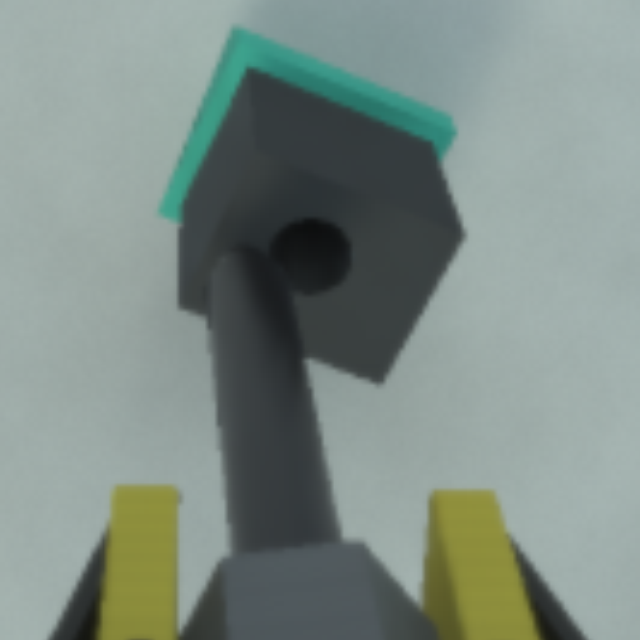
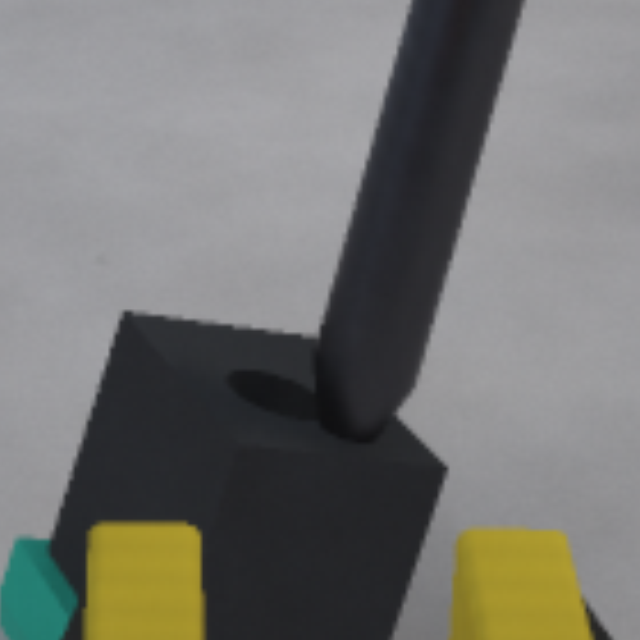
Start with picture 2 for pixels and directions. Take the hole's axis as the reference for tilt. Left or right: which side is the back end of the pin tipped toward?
Left
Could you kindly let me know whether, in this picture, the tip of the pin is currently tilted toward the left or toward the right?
The tip is tilted toward the right.
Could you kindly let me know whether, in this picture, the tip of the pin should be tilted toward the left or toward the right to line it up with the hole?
The tip should be tilted toward the left.
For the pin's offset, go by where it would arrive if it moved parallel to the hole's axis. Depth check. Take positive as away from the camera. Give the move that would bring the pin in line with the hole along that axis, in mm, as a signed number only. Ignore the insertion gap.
+4
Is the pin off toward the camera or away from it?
toward
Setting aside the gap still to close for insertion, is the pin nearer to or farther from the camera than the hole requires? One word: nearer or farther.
nearer
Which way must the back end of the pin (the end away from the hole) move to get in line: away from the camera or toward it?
Toward it
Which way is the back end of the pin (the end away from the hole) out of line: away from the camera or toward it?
Away from the camera
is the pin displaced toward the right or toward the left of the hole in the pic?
toward the right
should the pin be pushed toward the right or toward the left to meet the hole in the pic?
toward the left
